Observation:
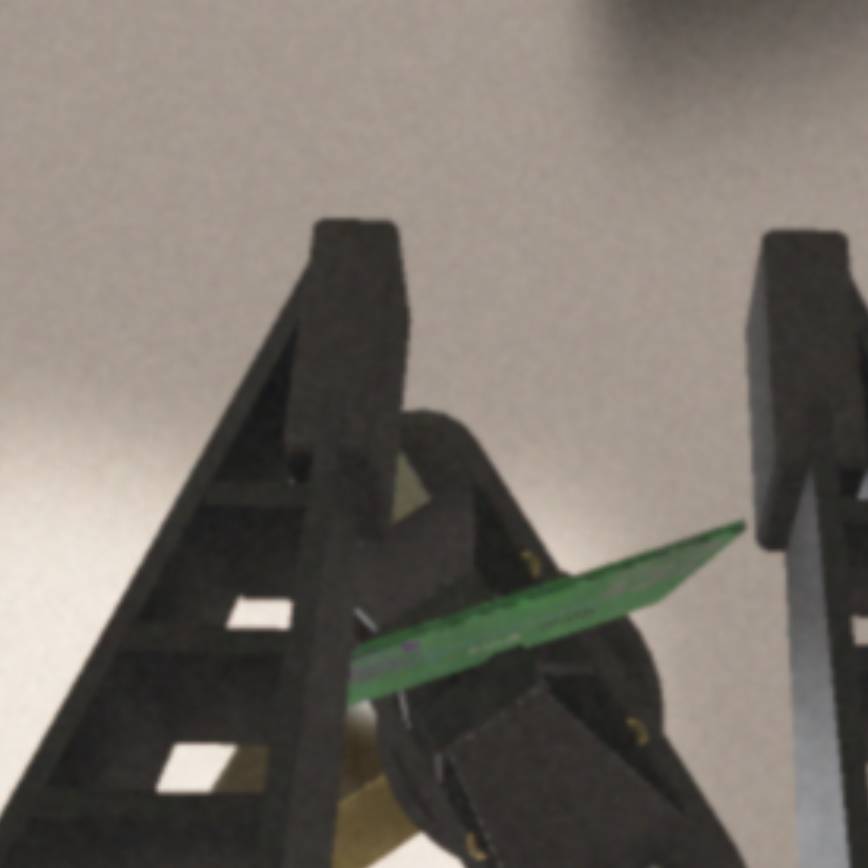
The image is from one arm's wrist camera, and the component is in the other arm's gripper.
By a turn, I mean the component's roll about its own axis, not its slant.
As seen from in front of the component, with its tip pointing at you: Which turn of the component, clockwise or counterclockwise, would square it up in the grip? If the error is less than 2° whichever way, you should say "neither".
counterclockwise
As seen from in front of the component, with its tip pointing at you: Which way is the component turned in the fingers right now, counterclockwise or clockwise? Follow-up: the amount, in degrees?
clockwise, 16°
